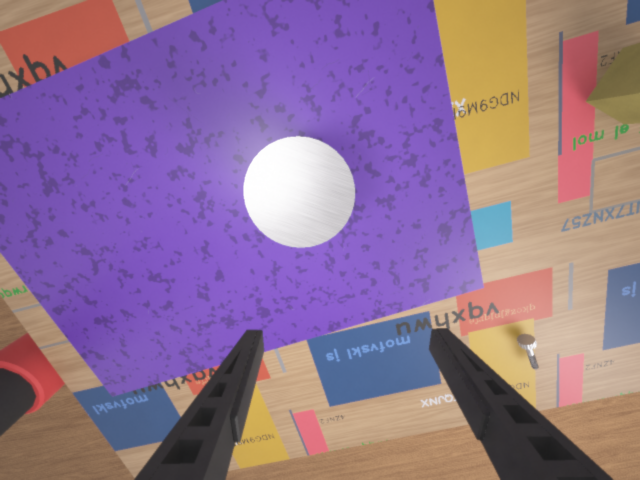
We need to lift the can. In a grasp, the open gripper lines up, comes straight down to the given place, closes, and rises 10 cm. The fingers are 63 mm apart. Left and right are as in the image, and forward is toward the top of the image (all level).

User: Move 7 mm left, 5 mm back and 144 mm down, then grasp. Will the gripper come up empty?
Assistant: Yes.
